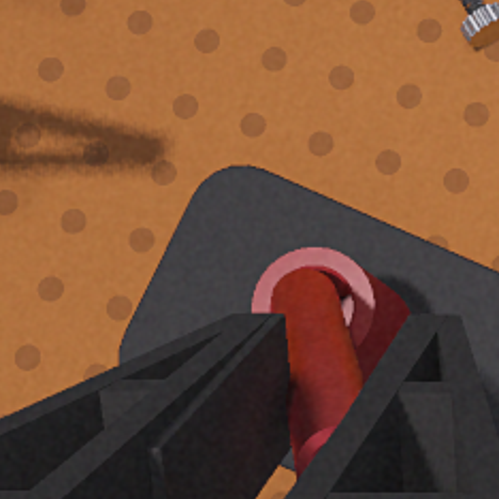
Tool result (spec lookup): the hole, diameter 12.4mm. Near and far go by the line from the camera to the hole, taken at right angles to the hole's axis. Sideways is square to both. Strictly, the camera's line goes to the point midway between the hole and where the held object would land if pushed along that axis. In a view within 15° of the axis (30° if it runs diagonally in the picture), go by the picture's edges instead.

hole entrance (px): (313, 307)
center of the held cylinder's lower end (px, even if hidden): (304, 298)
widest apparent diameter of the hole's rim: 79 px
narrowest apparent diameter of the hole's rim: 75 px
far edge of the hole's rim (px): (279, 288)
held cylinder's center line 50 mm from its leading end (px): (329, 411)
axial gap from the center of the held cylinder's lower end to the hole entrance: 8.6 mm
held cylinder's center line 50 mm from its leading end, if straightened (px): (186, 233)
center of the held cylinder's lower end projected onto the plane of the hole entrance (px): (319, 306)
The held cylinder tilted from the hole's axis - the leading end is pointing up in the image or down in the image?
up
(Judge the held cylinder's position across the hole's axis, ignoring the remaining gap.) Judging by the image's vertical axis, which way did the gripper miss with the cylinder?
Up
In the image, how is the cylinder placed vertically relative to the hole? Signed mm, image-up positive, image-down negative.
+0.6 mm
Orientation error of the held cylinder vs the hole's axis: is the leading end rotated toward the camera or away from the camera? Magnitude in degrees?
away, 29°
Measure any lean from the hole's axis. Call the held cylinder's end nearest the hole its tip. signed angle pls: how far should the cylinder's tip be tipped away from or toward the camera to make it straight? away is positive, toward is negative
-29°
